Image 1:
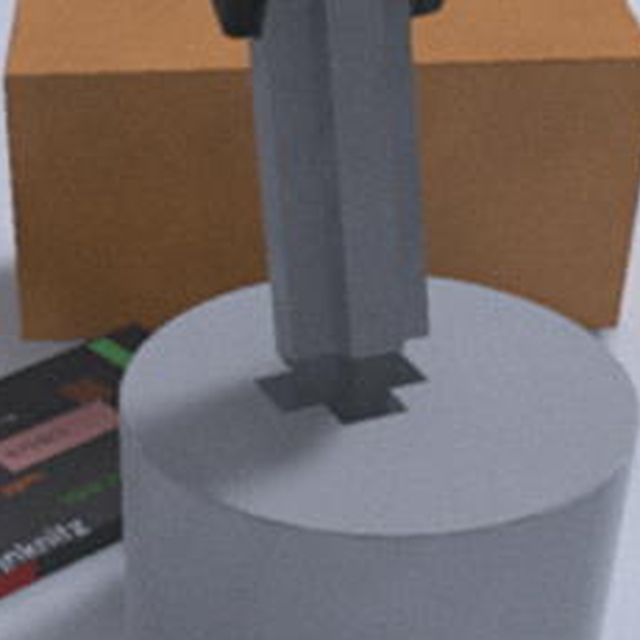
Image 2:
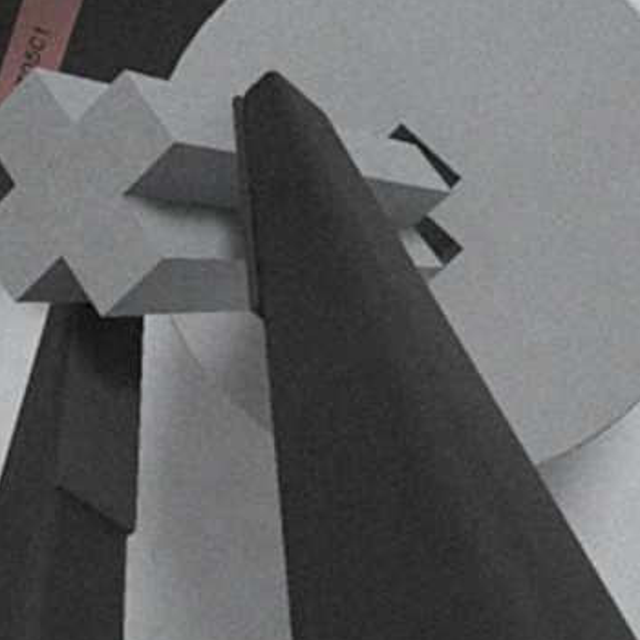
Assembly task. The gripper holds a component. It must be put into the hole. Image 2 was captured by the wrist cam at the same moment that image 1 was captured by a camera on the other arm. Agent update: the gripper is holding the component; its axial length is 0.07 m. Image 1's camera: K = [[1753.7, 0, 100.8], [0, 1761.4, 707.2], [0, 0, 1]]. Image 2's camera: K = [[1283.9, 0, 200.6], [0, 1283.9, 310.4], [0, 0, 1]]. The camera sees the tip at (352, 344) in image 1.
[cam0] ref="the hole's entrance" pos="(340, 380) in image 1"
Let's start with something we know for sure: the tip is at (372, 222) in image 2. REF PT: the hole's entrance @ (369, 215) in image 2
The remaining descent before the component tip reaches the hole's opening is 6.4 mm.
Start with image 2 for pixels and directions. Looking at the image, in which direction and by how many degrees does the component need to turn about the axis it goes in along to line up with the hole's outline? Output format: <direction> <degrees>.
counterclockwise 5

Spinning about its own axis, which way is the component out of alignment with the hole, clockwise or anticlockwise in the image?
It's out clockwise.

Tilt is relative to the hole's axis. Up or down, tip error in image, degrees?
Down 14°

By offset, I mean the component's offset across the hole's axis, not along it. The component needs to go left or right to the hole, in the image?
Left

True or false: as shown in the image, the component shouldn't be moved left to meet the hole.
False

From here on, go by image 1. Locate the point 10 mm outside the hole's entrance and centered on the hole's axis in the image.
(344, 323)

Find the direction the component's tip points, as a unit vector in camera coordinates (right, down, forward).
[0.13, 0.93, 0.35]

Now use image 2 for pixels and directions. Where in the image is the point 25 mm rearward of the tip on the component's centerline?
(291, 214)

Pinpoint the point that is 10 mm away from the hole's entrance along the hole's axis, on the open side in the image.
(357, 231)

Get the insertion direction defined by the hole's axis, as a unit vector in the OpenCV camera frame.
[0.29, -0.28, 0.92]

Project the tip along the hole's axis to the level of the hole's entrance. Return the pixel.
(380, 212)

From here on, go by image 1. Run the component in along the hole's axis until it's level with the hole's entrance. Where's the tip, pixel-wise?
(350, 380)
